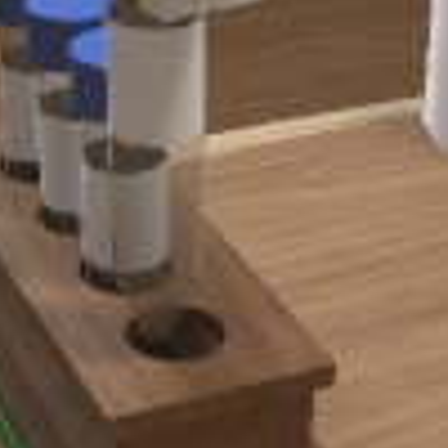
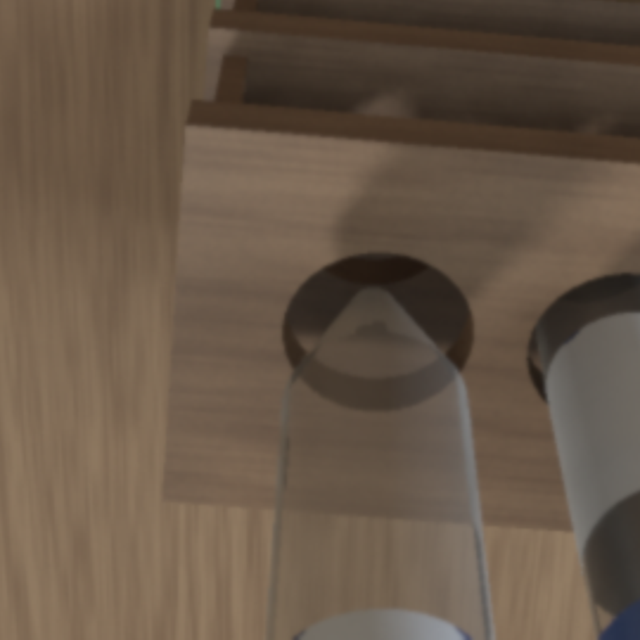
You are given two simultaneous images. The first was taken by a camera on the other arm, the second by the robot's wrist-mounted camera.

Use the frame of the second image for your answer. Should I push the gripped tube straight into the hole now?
No. Move the gripped tube 5.0 mm to the far side. Then push it straight in.
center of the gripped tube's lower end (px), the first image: (155, 334)
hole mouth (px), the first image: (175, 332)
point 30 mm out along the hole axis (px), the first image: (176, 209)
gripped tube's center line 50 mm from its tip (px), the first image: (155, 121)
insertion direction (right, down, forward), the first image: [0.04, 0.74, 0.67]
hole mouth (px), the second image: (378, 333)
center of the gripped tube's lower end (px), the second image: (372, 305)
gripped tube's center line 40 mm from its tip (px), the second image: (379, 604)
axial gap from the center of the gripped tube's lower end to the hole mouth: 1.5 mm
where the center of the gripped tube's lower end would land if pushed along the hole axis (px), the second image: (372, 296)
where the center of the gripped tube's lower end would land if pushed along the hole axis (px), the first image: (155, 340)
